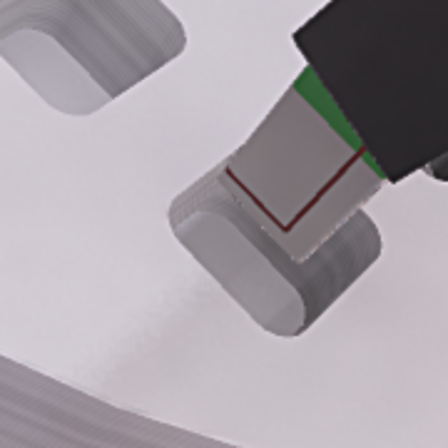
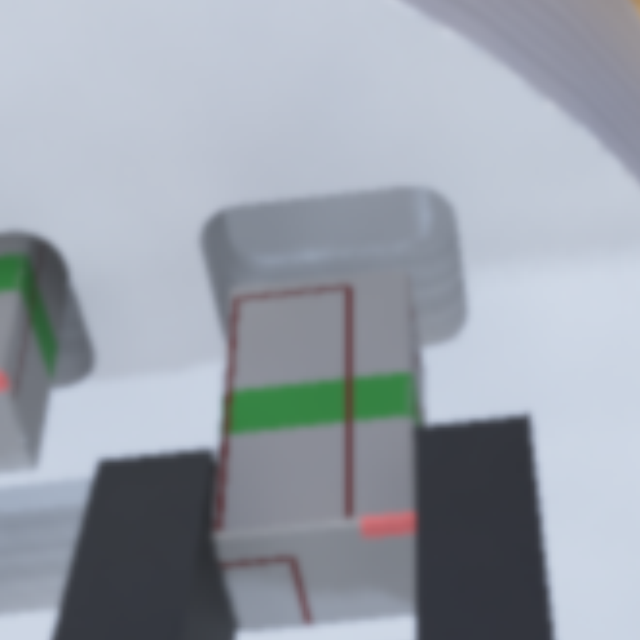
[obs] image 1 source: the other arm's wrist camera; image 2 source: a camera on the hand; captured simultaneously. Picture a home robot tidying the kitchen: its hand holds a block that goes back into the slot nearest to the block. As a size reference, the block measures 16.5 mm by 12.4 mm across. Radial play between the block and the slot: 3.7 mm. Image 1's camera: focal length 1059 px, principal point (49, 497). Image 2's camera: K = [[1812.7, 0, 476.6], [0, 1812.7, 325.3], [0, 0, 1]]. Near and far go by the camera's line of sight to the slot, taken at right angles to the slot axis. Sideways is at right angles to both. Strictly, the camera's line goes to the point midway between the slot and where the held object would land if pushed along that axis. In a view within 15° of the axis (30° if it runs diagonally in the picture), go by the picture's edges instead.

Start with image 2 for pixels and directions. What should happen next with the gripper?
It's lined up and straight, so slide it straight in.
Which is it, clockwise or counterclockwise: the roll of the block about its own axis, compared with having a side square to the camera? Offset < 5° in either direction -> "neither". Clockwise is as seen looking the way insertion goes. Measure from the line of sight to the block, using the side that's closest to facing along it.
Counterclockwise
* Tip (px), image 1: (296, 188)
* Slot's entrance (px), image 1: (279, 229)
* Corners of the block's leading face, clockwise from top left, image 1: (218, 181), (296, 119), (369, 194), (296, 262)
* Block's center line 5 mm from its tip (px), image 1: (323, 158)
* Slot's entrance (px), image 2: (337, 278)
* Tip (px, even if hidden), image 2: (329, 325)
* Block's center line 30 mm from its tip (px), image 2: (325, 569)
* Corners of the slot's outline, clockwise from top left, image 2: (191, 210), (451, 180), (472, 341), (231, 369)
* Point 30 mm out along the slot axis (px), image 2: (339, 511)
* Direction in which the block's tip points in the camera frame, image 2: [-0.05, -0.66, 0.75]
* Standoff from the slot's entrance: 4.6 mm
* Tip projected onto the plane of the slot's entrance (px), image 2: (328, 293)
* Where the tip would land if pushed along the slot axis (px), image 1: (273, 213)
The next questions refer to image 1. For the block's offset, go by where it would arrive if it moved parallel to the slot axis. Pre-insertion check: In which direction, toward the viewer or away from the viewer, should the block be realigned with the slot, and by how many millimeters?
Toward the viewer, 1.2 mm
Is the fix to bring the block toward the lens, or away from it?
Toward the lens, 1.2 mm.
